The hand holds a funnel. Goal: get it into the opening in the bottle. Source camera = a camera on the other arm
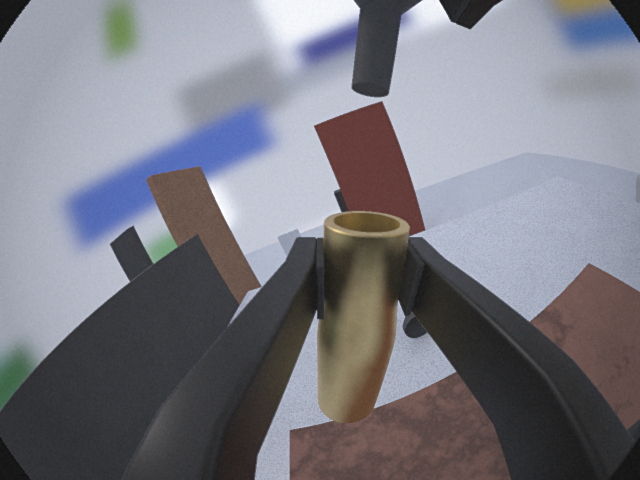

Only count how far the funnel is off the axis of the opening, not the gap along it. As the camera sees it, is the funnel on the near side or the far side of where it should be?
the near side
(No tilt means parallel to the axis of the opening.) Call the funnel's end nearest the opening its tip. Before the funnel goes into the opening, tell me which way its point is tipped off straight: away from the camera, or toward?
Toward
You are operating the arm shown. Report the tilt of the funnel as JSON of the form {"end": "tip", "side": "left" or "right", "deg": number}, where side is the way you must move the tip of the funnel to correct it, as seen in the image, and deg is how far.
{"end": "tip", "side": "right", "deg": 8}
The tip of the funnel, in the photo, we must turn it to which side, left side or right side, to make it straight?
right
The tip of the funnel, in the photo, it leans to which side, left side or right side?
left
